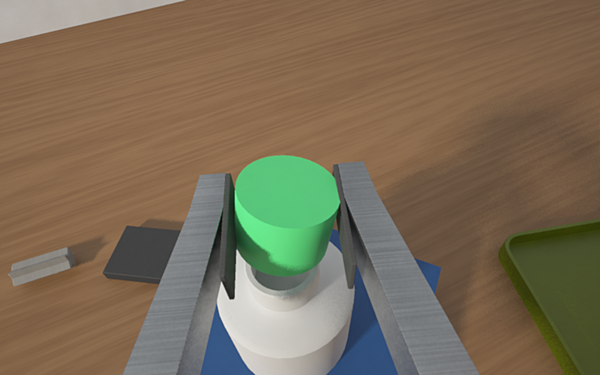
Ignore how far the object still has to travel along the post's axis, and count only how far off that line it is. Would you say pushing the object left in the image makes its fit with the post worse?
No
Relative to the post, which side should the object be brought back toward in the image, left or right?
Left
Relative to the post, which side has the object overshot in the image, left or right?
Right
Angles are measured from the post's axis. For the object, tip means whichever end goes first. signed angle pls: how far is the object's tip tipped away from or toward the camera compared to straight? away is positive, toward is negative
-6°
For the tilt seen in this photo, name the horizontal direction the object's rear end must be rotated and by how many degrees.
Left, 11°
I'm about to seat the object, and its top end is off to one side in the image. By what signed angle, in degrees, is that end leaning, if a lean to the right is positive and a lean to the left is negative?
11°
